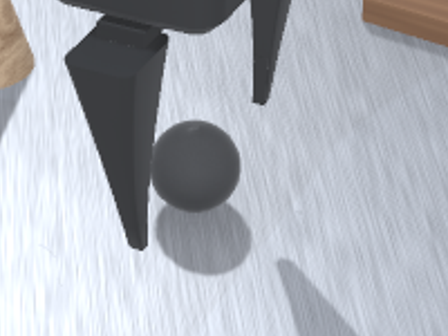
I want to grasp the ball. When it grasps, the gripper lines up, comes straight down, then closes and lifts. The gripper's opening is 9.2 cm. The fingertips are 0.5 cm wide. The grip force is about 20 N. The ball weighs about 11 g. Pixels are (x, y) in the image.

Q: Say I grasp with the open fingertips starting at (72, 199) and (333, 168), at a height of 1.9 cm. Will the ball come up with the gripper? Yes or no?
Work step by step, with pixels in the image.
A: Way in: clear.
The fingers overlap it by 0.7 cm from their tips.
They meet a corner or a slope.
That's too steep for friction to hold.
Answer: No
